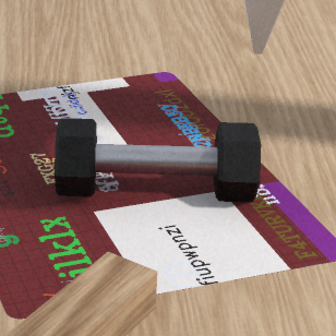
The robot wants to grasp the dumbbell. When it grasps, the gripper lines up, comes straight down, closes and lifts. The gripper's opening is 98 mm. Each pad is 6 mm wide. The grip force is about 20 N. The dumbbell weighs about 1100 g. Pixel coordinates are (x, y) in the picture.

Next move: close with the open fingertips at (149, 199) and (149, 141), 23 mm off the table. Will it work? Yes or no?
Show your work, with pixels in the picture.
Way in: clear.
The fingers overlap it by 18 mm from their tips.
Width at the pads: 23 mm
Once gripped, the pads press on it head-on.
Weight: about 1100 g
Center of mass: (155, 159), 5 mm horizontally from the middle of where it's gripped
The pads can hold that.
Answer: Yes
